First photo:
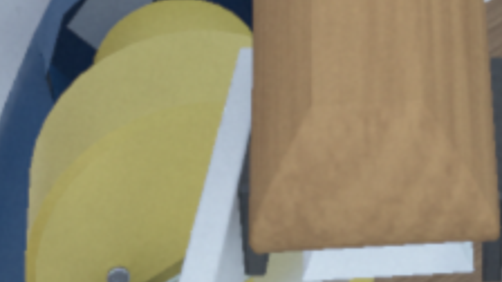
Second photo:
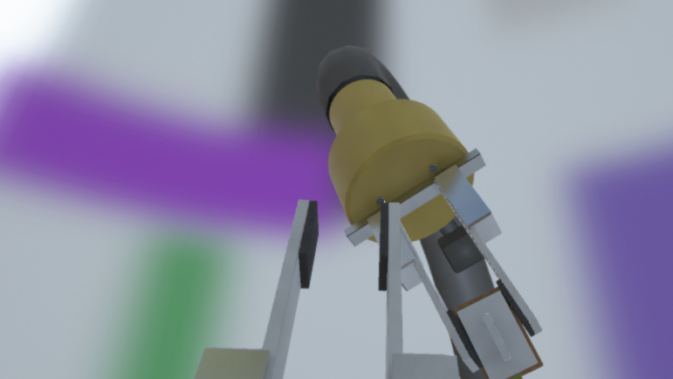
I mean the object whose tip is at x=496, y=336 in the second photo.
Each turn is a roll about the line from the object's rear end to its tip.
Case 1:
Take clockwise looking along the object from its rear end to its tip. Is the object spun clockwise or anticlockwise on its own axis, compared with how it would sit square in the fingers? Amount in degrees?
5 deg anticlockwise
